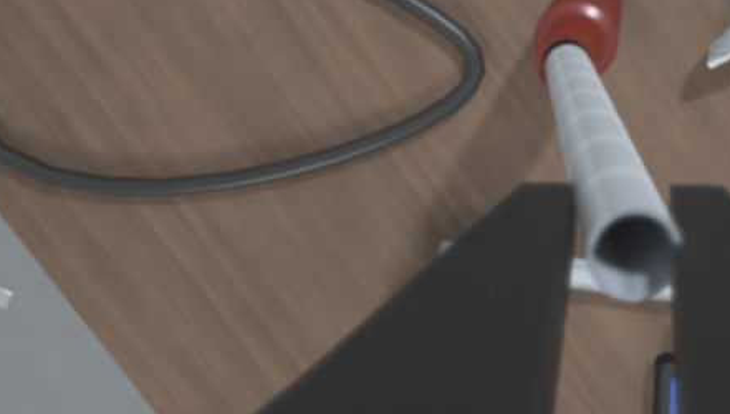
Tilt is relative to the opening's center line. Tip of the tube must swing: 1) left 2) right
2
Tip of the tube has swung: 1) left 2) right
1
